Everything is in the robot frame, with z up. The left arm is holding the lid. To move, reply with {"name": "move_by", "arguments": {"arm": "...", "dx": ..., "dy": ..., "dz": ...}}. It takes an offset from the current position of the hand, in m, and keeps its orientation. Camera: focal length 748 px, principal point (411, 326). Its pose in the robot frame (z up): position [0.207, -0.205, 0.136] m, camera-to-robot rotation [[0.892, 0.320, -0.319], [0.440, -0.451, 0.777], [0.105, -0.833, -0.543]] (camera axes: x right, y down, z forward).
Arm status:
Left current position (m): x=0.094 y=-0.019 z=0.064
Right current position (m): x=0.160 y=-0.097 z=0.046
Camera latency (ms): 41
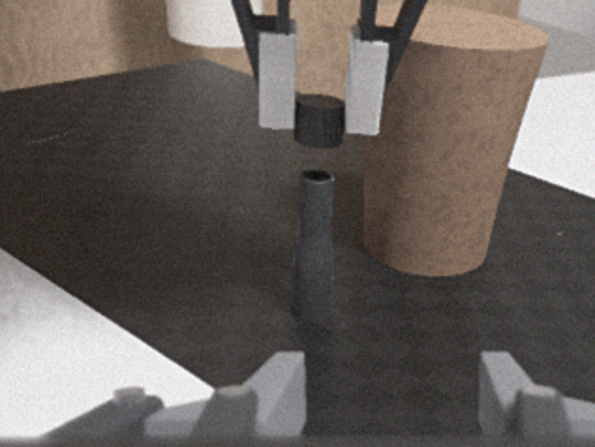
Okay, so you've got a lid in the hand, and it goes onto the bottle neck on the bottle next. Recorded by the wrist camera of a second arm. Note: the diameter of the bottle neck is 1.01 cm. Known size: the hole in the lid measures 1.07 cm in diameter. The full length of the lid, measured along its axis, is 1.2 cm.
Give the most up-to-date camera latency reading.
41 ms
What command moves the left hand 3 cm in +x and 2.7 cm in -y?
{"name": "move_by", "arguments": {"arm": "left", "dx": 0.030, "dy": -0.027, "dz": 0.000}}
